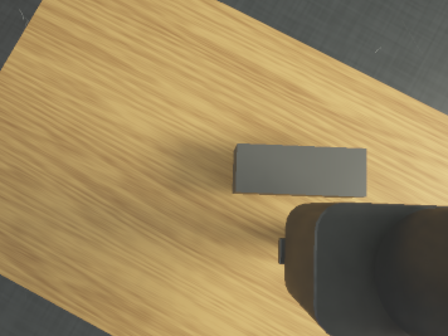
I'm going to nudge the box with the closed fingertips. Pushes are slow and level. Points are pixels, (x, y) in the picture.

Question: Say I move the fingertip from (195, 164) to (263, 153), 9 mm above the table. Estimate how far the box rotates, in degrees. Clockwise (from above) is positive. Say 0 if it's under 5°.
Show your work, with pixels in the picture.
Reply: In the picture, it goes mostly right.
The center of mass is at (295, 172).
The push's line passes above the center of mass.
Pushing right, above the center of mass, turns it clockwise.
Answer: 7
